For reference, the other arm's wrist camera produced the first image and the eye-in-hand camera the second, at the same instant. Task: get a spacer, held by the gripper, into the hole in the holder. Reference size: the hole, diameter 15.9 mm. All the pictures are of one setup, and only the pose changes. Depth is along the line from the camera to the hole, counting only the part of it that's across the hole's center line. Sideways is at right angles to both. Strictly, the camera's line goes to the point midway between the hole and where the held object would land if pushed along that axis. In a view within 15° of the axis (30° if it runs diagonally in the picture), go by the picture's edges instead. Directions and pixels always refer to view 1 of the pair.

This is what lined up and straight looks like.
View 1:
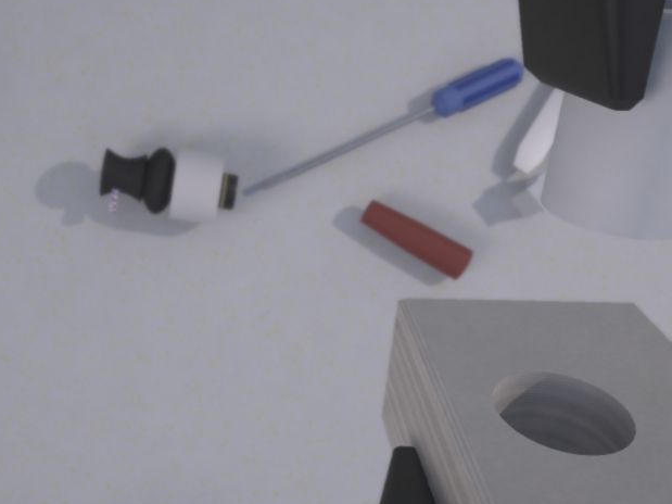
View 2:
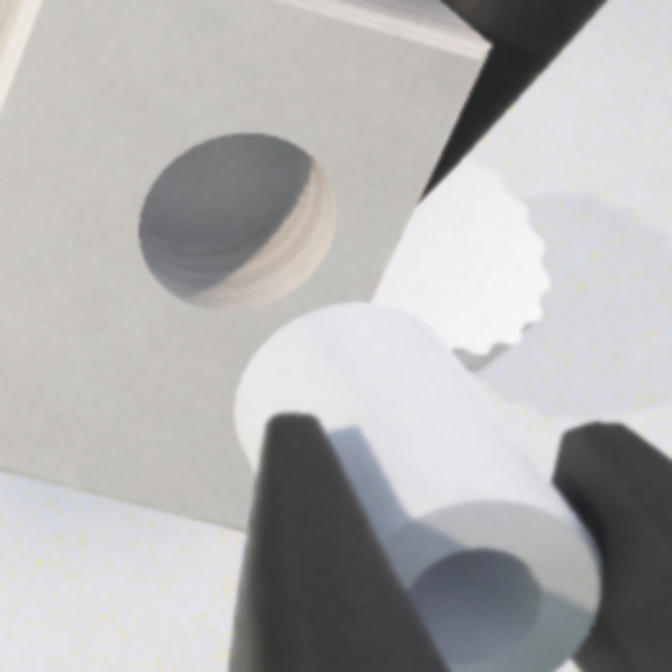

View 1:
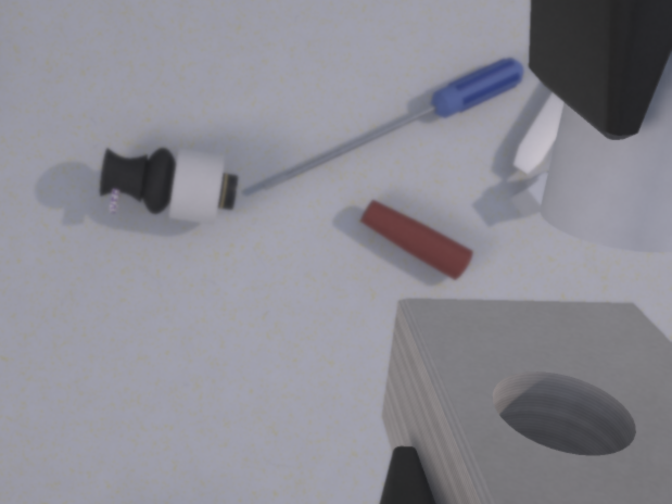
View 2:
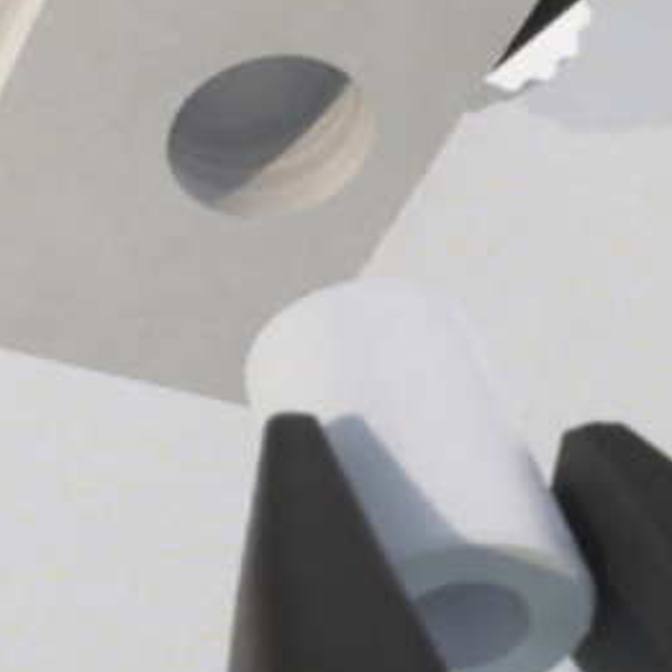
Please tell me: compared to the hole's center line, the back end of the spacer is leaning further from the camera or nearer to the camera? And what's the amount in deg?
0 degrees

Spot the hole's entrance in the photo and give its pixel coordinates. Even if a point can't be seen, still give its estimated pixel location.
(562, 410)

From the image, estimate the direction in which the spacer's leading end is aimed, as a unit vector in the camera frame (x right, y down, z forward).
[-0.03, 0.90, 0.44]
